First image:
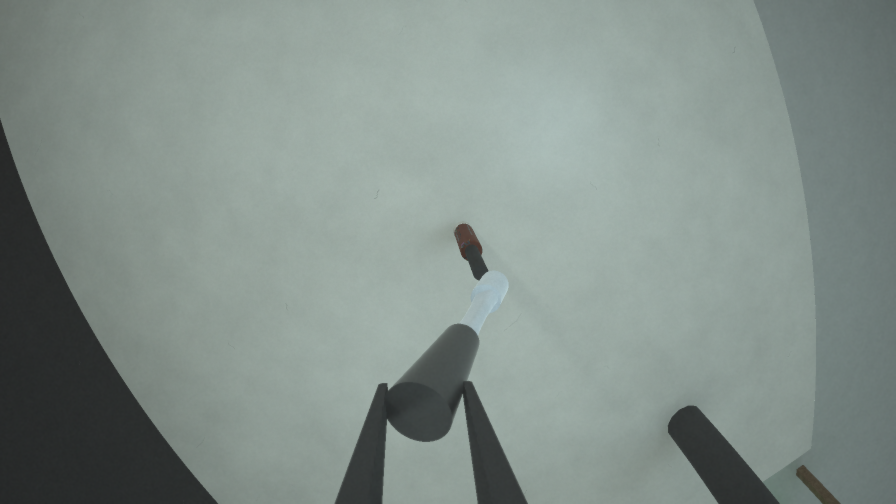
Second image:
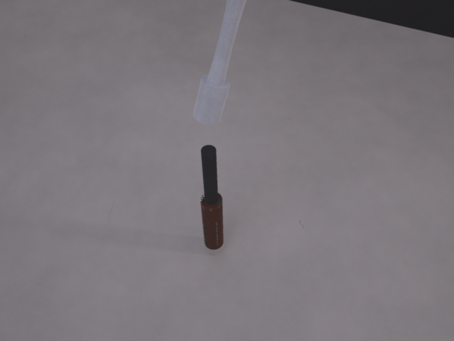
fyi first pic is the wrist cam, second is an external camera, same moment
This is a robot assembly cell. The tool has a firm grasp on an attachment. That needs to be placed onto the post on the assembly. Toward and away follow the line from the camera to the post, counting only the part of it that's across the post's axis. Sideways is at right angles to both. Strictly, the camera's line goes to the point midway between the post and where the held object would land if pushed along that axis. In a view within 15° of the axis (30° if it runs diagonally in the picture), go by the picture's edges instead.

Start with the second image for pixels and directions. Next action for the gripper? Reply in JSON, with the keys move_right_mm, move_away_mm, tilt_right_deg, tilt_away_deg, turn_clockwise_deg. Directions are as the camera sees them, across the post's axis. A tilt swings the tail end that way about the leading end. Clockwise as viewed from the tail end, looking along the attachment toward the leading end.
{"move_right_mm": 0.0, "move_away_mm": 4.5, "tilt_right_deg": -16, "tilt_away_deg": -13, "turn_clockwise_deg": 0}
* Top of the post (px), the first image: (480, 273)
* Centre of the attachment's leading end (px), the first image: (494, 284)
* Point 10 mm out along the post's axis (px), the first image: (483, 279)
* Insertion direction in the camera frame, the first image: [-0.06, -0.27, 0.96]
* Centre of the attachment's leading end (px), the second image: (206, 117)
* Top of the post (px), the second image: (208, 150)
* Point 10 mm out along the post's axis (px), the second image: (207, 137)
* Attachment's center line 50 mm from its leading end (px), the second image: (233, 14)
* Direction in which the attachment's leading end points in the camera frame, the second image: [-0.25, 0.78, 0.57]
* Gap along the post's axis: 28 mm
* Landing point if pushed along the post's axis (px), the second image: (208, 156)
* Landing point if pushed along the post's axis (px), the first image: (486, 266)
